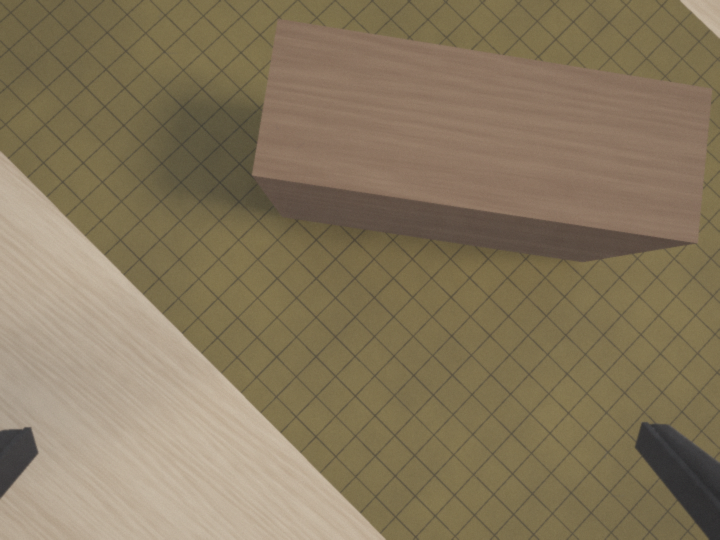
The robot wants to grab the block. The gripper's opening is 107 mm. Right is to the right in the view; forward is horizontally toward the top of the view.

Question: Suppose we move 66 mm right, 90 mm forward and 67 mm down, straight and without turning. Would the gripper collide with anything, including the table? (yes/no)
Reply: yes
